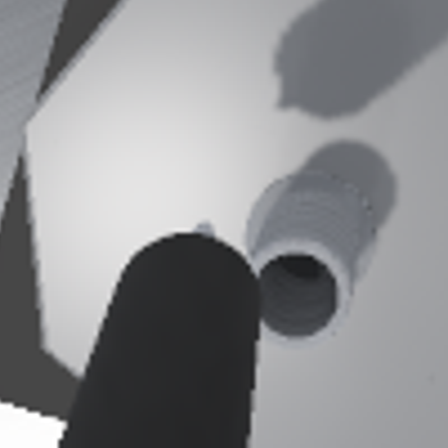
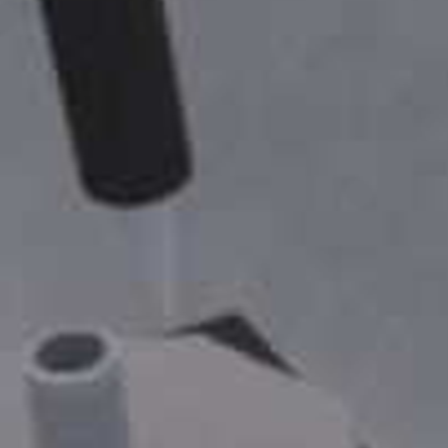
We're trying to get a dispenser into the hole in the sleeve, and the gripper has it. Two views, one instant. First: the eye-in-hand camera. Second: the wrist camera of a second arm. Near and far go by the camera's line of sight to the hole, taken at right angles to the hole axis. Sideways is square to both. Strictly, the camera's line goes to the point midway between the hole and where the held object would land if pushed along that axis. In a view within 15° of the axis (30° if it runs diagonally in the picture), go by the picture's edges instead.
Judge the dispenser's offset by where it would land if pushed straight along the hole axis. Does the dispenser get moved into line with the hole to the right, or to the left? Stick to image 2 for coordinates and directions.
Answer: left

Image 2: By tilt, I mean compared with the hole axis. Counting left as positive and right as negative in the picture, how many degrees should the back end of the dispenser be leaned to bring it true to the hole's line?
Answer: -5°

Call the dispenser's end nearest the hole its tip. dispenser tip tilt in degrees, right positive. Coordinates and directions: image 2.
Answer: 5
